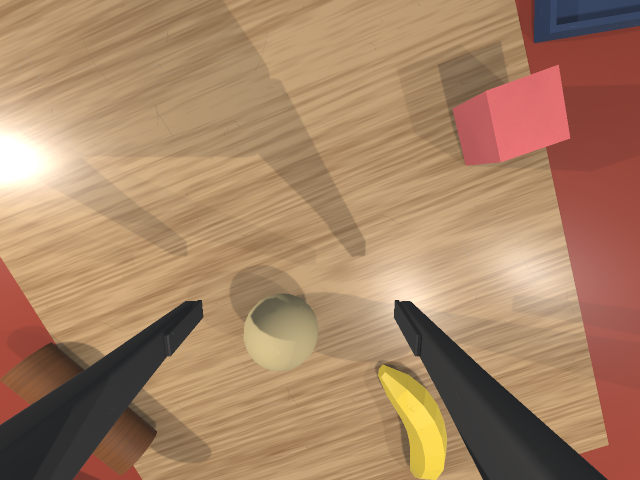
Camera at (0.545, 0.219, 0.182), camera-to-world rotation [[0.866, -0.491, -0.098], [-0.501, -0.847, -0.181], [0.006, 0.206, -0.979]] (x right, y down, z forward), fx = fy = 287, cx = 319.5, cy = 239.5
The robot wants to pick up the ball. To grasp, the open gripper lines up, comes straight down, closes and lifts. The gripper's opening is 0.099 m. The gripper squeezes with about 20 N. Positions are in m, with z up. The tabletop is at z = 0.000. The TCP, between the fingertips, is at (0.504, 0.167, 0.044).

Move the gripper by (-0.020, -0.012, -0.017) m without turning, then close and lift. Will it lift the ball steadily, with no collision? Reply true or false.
true

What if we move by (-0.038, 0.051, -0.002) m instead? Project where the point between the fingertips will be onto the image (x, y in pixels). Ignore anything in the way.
(182, 261)

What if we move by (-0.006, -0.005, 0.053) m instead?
(281, 397)

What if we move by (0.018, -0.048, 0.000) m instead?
(372, 363)

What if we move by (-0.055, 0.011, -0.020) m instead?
(212, 321)
